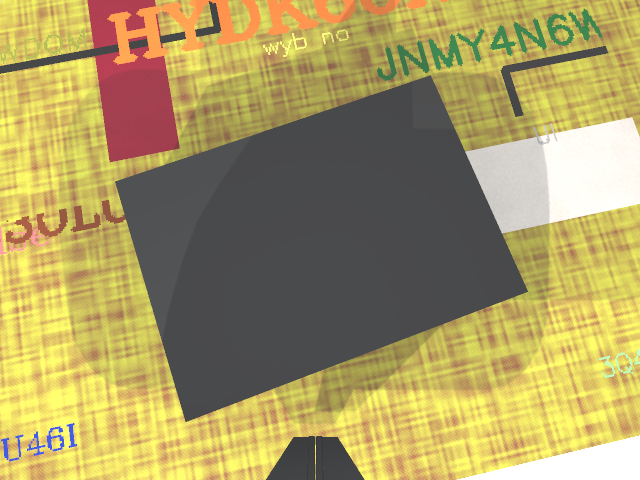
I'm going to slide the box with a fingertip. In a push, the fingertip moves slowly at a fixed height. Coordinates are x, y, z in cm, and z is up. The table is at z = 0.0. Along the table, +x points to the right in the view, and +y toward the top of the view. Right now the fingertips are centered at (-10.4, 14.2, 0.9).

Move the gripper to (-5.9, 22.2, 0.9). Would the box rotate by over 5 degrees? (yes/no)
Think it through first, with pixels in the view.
The push goes from (315, 446) to (439, 208).
In the view, it goes mostly up.
The center of mass is at (317, 242).
The push's line passes right of the center of mass.
Pushing up, right of the center of mass, turns it counterclockwise.
Answer: yes
